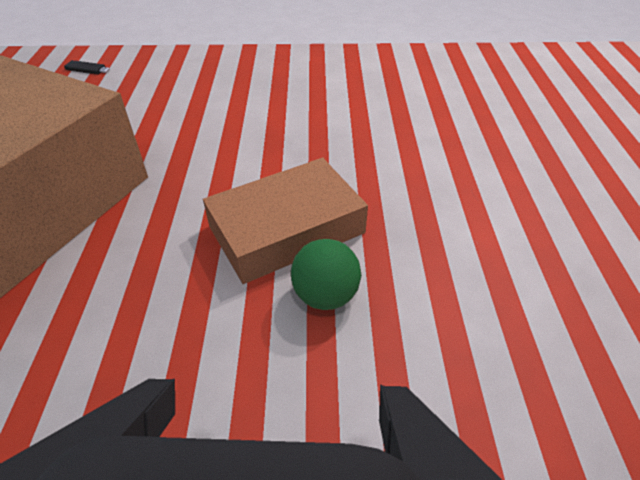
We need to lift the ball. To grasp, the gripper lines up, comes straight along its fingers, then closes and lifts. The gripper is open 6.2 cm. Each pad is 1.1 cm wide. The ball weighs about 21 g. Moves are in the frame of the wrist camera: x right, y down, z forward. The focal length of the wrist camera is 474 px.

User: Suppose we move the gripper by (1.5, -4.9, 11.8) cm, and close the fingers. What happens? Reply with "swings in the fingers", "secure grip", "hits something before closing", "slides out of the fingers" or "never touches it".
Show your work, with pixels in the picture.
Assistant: Open fingertips: (266, 238) and (378, 240)
Their height above the table: 4.1 cm
Way in: clear.
The fingers overlap it by 0.6 cm from their tips.
They meet a corner or a slope.
That's too steep for friction to hold.
Answer: slides out of the fingers

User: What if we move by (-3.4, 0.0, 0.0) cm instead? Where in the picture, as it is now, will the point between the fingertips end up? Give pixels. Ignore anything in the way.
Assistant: (165, 399)

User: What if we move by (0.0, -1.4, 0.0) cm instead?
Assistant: (276, 352)
